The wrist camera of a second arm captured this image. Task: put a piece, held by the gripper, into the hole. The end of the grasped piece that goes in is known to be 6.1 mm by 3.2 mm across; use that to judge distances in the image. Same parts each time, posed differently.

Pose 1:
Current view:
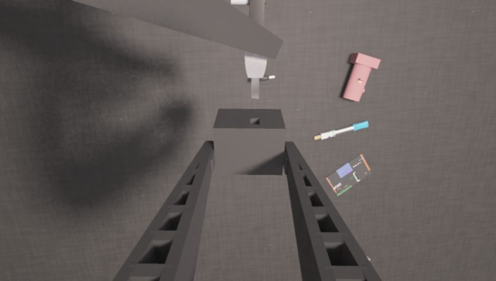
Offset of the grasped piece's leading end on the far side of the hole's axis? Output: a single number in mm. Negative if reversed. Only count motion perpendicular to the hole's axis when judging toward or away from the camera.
0.2
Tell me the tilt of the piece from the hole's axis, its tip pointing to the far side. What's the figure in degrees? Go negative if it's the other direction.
0
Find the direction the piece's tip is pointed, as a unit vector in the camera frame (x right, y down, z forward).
[-0.01, 0.88, 0.47]

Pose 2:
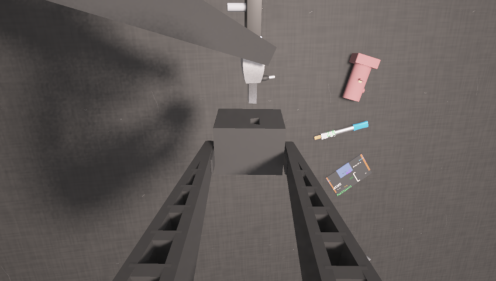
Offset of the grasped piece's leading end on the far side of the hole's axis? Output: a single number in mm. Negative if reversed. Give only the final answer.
-0.2
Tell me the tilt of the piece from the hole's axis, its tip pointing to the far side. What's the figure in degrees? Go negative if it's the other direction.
0
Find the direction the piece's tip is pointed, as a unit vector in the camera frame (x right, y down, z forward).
[-0.01, 0.88, 0.47]
